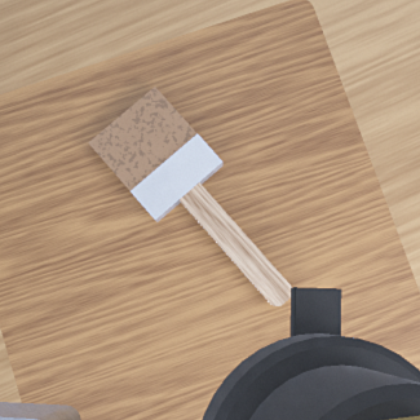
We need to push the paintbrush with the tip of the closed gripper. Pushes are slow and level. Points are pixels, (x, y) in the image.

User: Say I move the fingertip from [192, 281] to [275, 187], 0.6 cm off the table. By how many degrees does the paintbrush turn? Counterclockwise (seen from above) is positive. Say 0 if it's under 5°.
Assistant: 43
